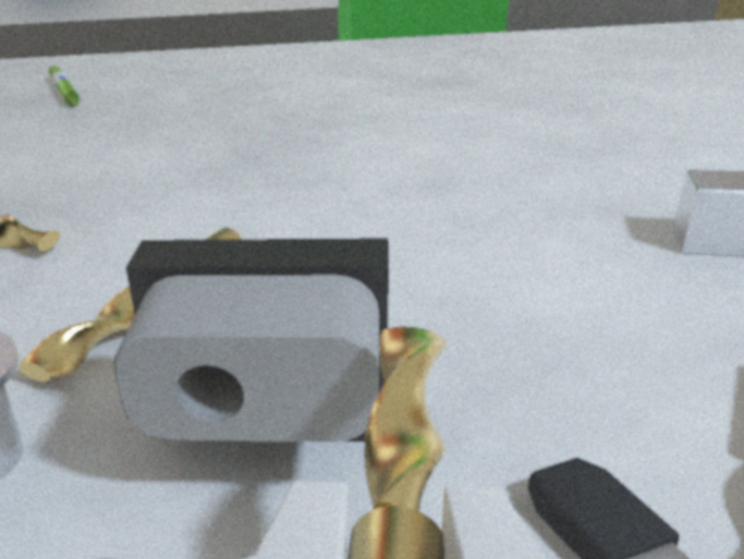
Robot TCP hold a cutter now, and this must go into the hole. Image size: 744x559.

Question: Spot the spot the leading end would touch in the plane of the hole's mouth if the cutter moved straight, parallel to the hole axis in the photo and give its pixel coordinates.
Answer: [412, 332]

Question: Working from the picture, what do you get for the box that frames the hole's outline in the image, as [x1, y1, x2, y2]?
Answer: [175, 365, 244, 421]

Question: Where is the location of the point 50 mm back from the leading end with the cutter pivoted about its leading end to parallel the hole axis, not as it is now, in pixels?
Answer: [427, 555]

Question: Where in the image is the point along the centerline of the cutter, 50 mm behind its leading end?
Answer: [396, 549]

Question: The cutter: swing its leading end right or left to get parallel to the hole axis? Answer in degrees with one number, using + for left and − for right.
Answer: 4

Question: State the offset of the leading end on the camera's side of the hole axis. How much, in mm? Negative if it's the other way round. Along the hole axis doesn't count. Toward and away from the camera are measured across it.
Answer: 18.8

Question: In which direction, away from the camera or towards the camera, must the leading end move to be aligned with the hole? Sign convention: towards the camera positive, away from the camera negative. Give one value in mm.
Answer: -18.8

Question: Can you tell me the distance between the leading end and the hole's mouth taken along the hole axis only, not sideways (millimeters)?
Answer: 2.4 mm

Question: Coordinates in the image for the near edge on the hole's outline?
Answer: [211, 365]

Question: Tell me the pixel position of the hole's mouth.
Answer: [210, 394]

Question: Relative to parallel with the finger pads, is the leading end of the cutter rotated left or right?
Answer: right

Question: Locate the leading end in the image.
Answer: [413, 340]
